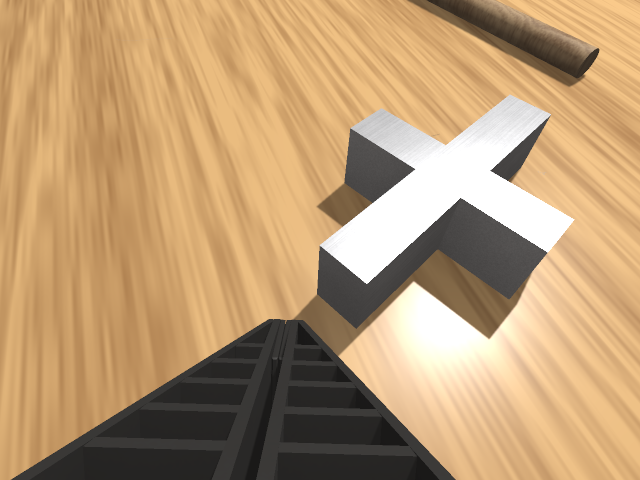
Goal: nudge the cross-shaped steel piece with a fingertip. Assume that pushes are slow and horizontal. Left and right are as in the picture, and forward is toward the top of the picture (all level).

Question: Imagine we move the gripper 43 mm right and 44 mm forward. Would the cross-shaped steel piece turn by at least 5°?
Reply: No

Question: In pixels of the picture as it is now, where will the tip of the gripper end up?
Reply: (406, 232)

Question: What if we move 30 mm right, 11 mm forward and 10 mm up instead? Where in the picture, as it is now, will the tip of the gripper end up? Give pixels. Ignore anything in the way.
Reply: (384, 297)
